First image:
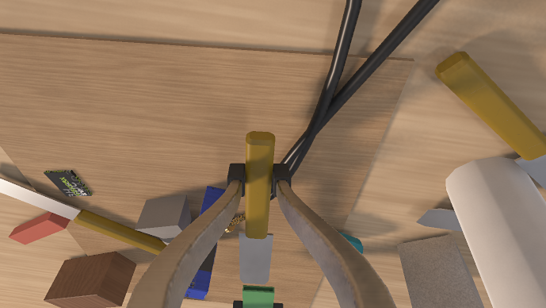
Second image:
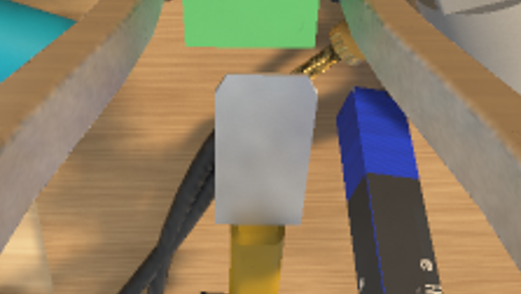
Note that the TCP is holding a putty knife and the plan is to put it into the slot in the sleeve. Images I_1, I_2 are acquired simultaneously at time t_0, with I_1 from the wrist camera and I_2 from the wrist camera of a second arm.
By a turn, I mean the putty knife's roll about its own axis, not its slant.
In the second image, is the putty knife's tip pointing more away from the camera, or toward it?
toward
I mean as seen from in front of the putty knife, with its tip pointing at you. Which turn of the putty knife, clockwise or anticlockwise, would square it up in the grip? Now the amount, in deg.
clockwise, 3 degrees
